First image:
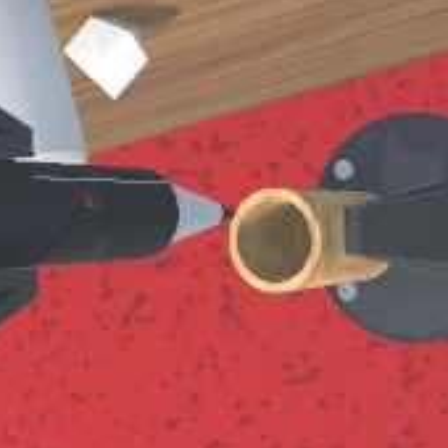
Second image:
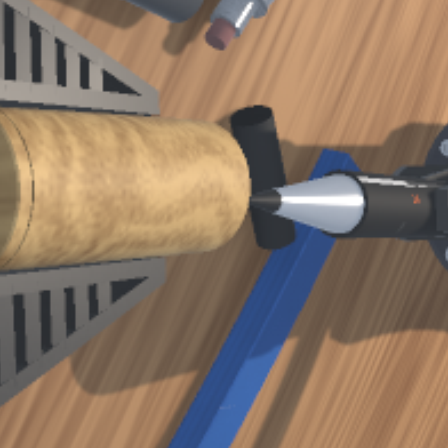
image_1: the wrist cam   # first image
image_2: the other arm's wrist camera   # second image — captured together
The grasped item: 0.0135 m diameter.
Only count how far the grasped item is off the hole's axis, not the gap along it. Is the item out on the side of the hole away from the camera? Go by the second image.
Yes
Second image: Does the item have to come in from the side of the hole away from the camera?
Yes
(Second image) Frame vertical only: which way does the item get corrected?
Toward the top
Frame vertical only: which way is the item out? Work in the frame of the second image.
Toward the bottom
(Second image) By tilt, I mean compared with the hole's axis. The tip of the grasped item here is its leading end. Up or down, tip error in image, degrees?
Up 2.6°
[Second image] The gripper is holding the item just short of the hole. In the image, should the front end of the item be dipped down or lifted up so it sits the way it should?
down
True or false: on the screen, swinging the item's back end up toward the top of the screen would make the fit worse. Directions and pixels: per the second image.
False
